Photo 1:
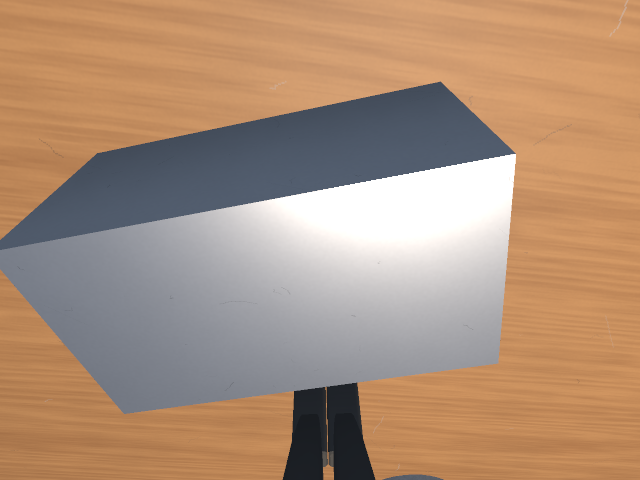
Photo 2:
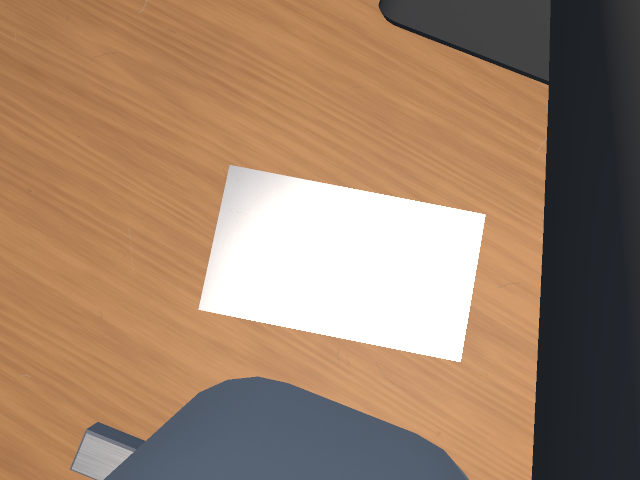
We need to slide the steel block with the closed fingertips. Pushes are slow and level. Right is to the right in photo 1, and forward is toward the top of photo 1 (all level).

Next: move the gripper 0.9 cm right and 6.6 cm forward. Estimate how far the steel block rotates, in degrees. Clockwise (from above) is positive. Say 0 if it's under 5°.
-32
